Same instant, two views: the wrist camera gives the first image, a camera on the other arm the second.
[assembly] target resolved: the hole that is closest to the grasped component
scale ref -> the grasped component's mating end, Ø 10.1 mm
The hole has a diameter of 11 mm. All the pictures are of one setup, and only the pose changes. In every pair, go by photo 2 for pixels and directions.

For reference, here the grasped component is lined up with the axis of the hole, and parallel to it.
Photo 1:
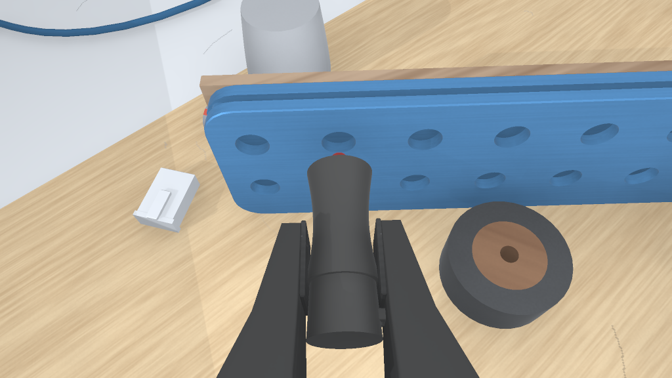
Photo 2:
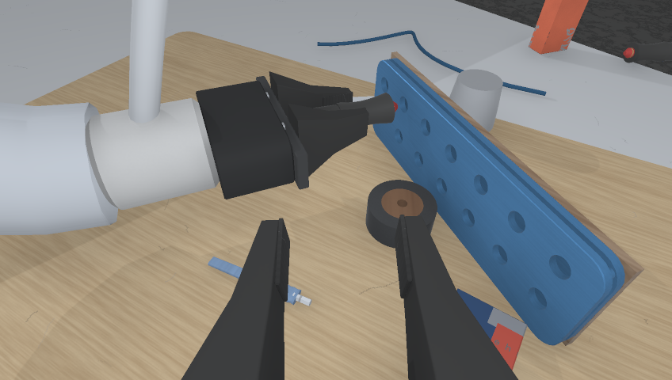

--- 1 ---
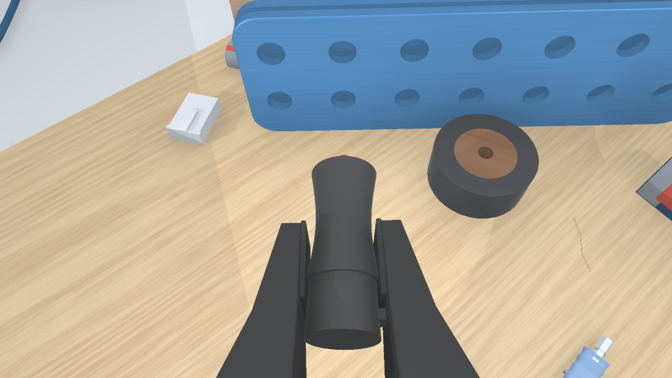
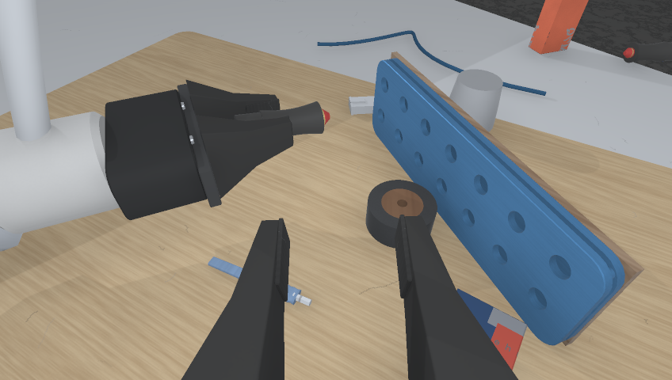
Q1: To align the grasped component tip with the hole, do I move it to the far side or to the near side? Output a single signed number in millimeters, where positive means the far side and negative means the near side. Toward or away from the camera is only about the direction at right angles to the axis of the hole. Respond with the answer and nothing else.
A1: +2

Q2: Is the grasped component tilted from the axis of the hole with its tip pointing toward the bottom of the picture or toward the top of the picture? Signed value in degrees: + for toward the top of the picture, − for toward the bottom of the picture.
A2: -2

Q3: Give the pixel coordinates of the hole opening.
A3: (403, 104)

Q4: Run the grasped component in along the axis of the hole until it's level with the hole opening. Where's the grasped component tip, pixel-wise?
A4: (404, 100)

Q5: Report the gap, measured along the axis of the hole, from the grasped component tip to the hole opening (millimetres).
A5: 53
